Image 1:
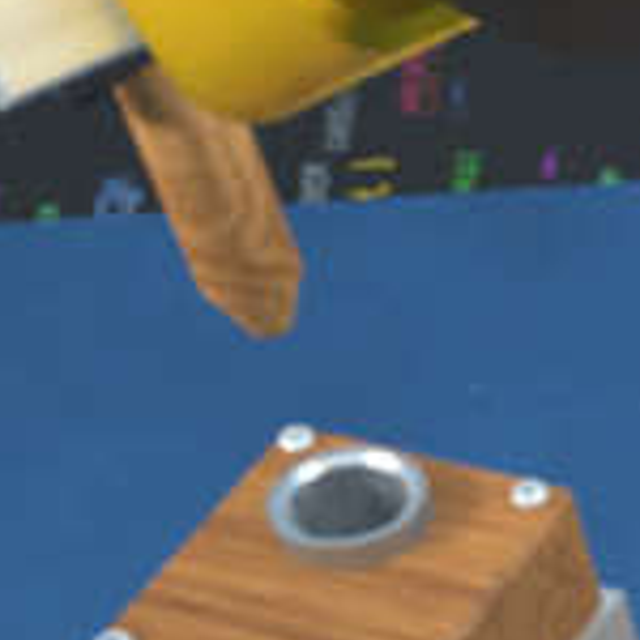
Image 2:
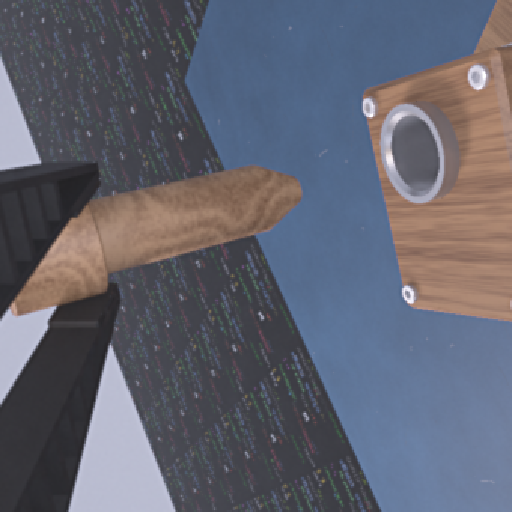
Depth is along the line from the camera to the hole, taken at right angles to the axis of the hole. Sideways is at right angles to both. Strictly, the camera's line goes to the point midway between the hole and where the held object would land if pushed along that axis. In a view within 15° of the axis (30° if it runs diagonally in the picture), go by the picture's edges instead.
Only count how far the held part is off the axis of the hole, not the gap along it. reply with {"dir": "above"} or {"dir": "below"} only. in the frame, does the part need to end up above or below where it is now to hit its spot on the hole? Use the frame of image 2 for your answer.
{"dir": "above"}
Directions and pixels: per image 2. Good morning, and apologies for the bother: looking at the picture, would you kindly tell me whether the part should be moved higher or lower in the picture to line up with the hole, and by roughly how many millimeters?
Higher, by 1.2 mm
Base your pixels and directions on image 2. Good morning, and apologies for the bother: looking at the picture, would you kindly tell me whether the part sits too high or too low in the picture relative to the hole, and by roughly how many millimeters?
Too low, by 1.2 mm
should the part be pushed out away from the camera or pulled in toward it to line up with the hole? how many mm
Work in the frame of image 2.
pulled in toward the camera, 1.1 mm
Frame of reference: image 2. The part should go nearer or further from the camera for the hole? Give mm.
Nearer, 1.1 mm.
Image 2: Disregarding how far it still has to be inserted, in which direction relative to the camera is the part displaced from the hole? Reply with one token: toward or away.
away
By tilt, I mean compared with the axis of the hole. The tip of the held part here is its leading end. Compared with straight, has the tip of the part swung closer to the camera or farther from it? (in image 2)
closer
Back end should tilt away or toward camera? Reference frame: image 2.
toward
